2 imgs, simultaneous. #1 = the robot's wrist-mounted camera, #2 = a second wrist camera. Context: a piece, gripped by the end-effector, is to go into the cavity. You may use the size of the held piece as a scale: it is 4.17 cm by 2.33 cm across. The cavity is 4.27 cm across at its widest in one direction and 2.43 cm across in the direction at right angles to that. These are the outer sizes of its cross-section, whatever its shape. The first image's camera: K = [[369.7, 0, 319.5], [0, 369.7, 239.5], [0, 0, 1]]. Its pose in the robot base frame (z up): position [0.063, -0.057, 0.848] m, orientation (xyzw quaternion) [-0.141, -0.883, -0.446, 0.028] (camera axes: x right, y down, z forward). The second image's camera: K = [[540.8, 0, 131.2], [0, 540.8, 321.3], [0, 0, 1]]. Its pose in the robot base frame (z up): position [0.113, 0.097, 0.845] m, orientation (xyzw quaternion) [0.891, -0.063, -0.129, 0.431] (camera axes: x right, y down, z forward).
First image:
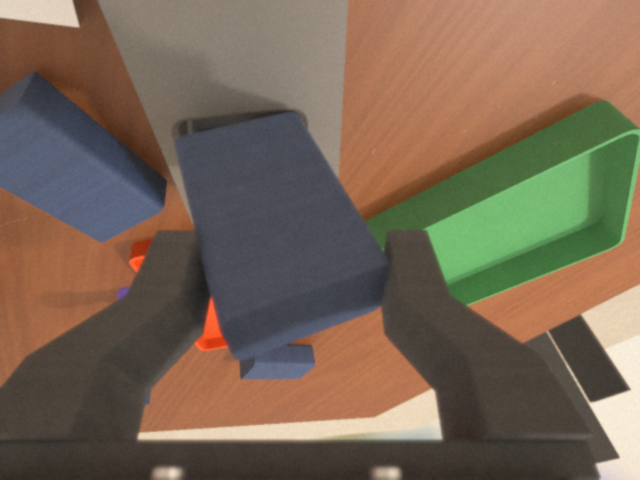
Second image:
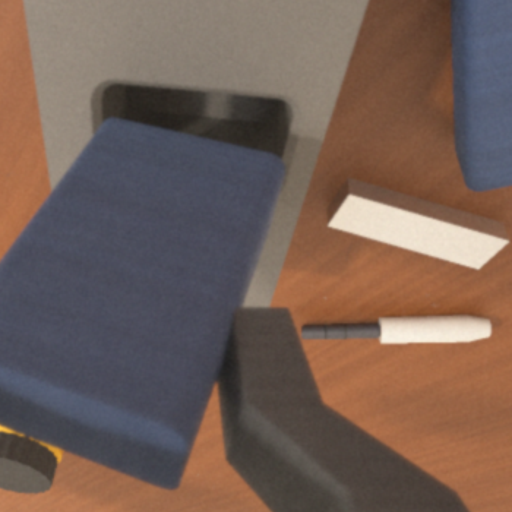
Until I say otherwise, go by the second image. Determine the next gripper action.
Swing the piece's back end 12 deg right, pivoting on its tip. Move the piece 3.9 mm toward the camera. Then guide it straight in.
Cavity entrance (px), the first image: [244, 147]
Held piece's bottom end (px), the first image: [243, 152]
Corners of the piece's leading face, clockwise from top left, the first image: [170, 138], [299, 109], [302, 164], [191, 193]
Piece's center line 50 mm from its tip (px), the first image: [291, 265]
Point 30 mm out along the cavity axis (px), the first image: [250, 207]
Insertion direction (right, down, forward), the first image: [-0.18, -0.78, 0.60]
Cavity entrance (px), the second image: [191, 144]
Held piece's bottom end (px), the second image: [186, 180]
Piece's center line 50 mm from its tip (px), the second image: [97, 348]
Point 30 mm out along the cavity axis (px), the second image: [174, 233]
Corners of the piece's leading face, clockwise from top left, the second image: [100, 114], [289, 157], [266, 240], [104, 197]
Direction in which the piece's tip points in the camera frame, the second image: [0.37, -0.74, 0.56]
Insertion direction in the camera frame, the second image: [0.18, -0.78, 0.60]
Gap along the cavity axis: 7.9 mm
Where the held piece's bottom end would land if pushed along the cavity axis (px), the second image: [190, 159]
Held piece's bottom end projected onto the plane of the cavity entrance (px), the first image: [242, 138]
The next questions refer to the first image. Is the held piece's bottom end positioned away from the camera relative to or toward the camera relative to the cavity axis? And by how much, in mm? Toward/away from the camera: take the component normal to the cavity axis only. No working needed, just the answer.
Toward, 3.9 mm
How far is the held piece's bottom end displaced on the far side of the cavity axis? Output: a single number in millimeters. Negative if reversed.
-3.9
